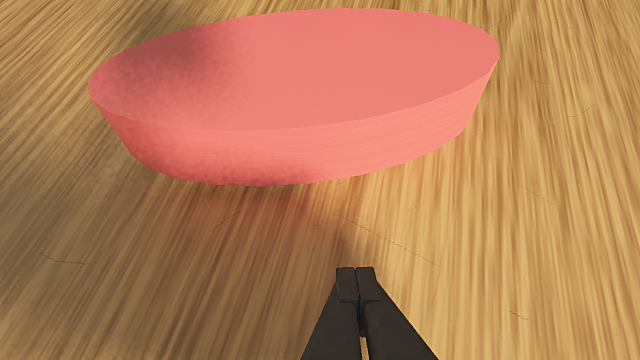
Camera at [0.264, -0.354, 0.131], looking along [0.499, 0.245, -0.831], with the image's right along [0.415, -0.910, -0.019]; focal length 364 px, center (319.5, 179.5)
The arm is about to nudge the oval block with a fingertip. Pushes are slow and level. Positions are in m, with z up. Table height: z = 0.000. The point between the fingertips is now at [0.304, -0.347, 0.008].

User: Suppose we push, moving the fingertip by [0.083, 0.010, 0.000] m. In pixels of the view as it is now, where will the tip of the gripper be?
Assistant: [400, 112]

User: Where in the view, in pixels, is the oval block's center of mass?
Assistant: [301, 94]

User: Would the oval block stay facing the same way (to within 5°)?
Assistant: No
